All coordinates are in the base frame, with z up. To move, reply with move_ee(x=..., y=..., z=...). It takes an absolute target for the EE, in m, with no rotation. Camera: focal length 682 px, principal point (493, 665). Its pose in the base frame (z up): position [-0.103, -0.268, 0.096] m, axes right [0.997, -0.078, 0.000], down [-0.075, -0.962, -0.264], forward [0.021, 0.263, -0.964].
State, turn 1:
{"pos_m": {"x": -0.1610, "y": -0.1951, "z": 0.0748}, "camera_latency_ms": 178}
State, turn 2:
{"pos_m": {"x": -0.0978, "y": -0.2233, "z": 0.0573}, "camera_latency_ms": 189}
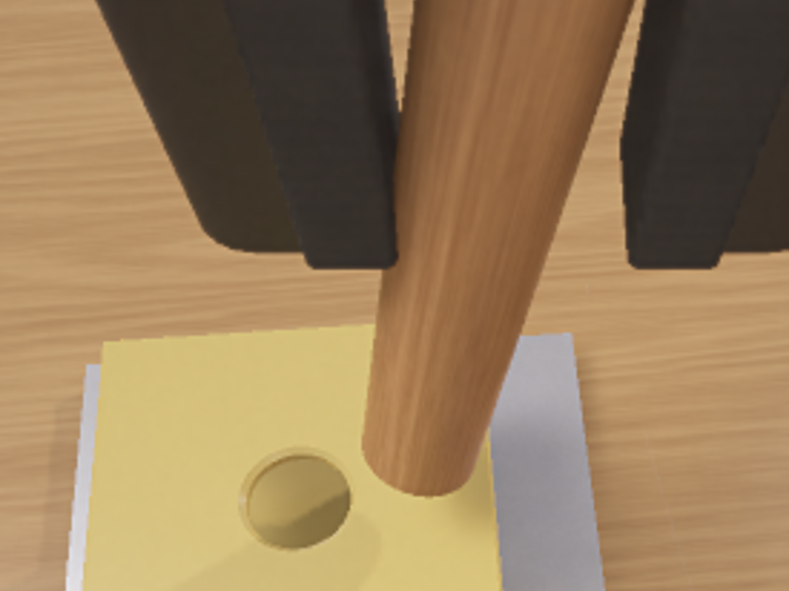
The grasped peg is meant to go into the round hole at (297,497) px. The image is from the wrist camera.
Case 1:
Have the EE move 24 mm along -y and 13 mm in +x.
move_ee(x=-0.0848, y=-0.2473, z=0.0573)
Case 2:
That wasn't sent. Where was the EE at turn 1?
{"x": -0.1610, "y": -0.1951, "z": 0.0748}
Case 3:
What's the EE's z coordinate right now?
0.0573
